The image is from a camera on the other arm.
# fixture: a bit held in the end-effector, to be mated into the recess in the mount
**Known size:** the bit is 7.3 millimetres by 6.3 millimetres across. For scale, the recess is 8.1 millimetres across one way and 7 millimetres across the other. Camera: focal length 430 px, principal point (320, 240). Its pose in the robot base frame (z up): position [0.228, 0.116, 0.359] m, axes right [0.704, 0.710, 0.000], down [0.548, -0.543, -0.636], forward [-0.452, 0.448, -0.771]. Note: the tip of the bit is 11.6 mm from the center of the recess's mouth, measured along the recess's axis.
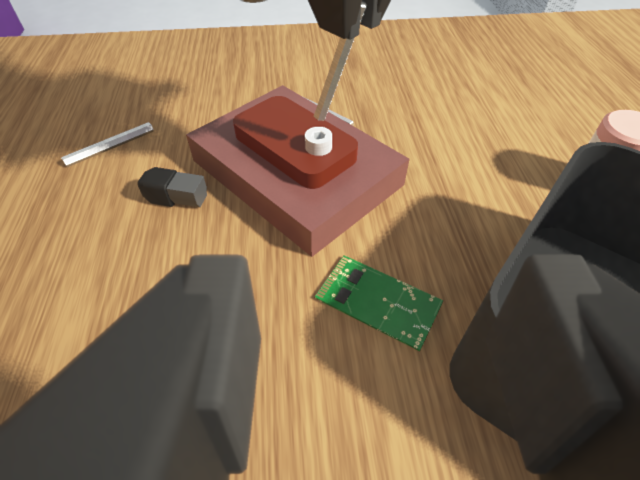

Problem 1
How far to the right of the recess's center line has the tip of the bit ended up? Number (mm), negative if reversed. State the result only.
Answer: +0.5

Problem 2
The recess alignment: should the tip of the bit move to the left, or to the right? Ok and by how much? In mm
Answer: 0.5 mm left

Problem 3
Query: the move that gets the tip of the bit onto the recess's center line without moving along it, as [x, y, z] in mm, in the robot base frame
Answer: [0.0, -0.7, 0.0]

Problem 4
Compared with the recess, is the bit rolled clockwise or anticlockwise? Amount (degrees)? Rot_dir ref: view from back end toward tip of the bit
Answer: Can't tell exactly from this view: probably between 20° clockwise and 10° anticlockwise. A closer look or another angle would help.

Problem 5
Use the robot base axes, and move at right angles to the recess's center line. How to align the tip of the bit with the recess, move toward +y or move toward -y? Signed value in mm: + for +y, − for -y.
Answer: -0.7

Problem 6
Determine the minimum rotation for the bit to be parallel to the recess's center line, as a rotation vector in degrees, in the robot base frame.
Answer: [10, -13, 0]

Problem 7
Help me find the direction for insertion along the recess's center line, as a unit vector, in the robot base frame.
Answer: [0.00, 0.00, -1.00]

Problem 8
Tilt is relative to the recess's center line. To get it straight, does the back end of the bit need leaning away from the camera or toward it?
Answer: Away from the camera

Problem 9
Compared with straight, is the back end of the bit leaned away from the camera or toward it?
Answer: Toward the camera

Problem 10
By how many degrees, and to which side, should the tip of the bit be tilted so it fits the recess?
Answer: 16° to the right

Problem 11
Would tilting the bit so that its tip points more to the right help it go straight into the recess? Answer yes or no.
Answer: yes

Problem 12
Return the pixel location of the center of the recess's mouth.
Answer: (318, 134)

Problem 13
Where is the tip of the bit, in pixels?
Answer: (319, 117)

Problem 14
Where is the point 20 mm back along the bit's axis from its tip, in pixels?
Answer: (330, 86)

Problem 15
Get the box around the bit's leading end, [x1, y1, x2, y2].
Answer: [314, 114, 324, 120]

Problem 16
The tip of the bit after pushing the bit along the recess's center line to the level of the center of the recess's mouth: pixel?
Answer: (319, 134)

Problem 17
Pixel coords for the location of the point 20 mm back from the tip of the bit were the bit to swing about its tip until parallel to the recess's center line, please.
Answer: (319, 84)

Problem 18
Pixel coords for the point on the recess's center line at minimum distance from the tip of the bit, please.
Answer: (318, 117)
